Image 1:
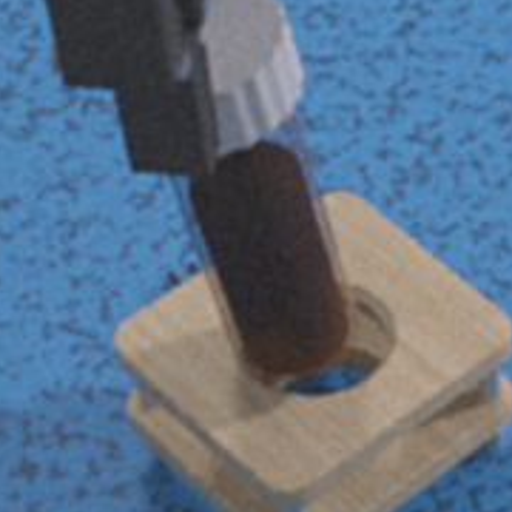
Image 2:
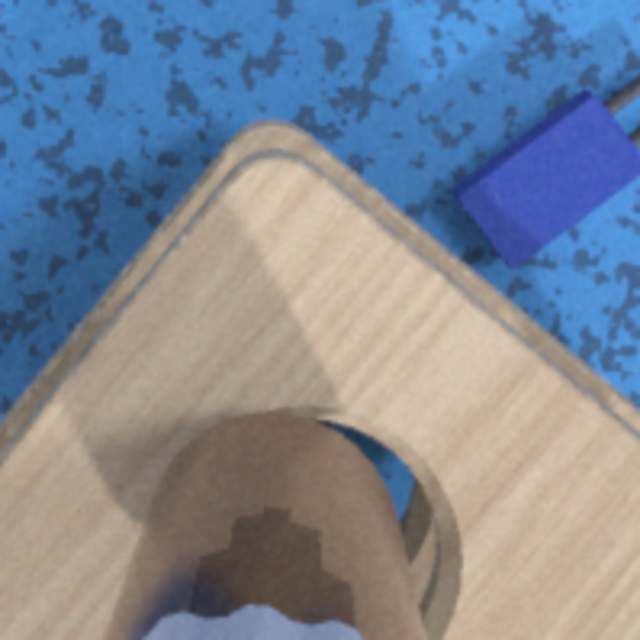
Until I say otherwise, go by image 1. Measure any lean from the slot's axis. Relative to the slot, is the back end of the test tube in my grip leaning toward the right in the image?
No

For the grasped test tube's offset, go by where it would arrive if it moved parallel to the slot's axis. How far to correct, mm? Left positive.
-4.3 mm

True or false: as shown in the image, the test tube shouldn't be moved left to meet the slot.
True

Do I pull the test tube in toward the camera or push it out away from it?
Push it out away from the camera, 2.7 mm.
